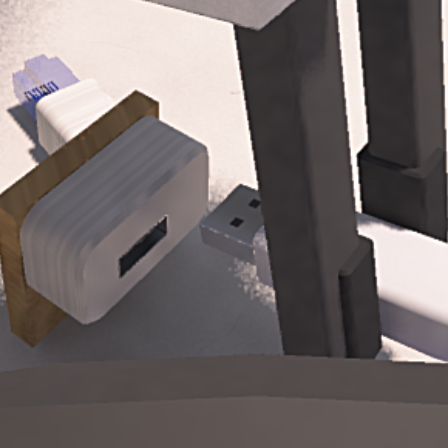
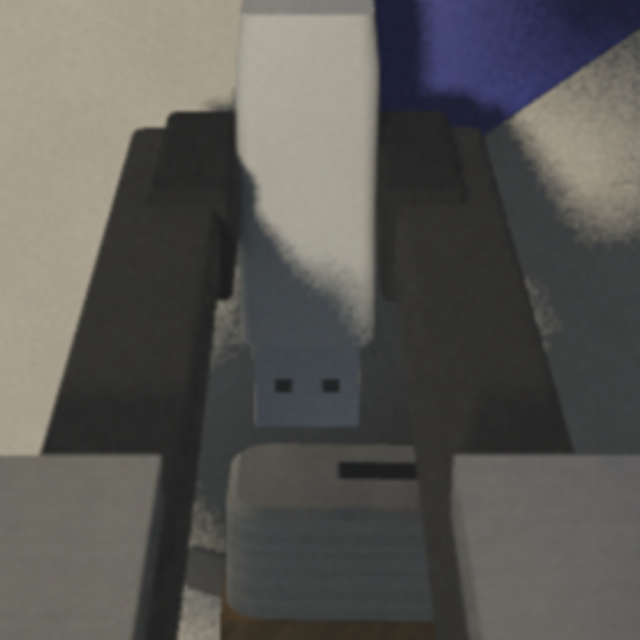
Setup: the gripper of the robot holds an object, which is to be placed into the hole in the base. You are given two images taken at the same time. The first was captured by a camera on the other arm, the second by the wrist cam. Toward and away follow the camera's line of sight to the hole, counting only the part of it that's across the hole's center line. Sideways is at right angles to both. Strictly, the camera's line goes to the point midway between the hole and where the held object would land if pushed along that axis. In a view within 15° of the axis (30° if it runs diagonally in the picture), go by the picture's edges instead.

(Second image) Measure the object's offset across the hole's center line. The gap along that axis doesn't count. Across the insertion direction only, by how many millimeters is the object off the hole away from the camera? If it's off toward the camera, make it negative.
-6 mm

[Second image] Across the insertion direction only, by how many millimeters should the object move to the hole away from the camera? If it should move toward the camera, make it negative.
+6 mm

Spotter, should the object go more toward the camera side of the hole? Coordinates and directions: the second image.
No

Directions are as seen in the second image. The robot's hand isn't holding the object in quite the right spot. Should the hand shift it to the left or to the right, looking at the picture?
It should shift it to the right.

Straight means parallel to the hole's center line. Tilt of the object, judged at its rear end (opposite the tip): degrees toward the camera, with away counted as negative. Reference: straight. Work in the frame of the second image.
12°

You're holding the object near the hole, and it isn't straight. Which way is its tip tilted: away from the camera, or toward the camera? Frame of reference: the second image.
away
